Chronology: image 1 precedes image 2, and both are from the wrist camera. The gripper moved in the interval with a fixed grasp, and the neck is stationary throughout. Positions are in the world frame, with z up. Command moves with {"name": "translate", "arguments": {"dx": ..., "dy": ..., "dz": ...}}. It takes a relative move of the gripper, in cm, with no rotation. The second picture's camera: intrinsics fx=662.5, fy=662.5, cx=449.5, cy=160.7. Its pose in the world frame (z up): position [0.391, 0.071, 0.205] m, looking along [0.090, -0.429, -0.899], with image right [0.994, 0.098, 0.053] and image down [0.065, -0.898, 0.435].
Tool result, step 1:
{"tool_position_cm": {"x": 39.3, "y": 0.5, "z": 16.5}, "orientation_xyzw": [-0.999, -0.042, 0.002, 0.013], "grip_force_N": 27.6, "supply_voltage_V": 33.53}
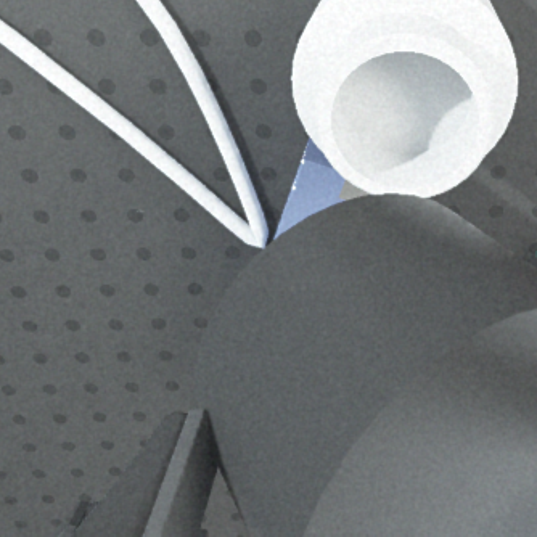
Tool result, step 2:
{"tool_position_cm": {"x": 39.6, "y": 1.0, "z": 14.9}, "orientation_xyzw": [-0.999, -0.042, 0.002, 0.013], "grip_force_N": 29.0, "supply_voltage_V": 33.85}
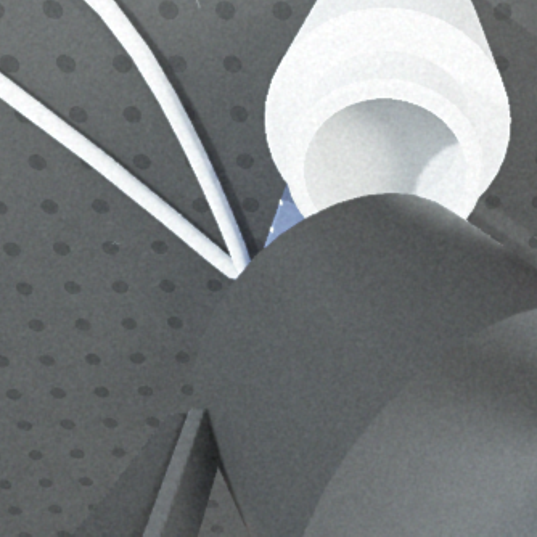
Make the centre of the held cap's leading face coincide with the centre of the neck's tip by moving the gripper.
{"name": "translate", "arguments": {"dx": 0.2, "dy": 0.5, "dz": -4.0}}
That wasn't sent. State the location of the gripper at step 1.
{"x": 39.3, "y": 0.5, "z": 16.5}
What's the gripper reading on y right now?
1.0 cm
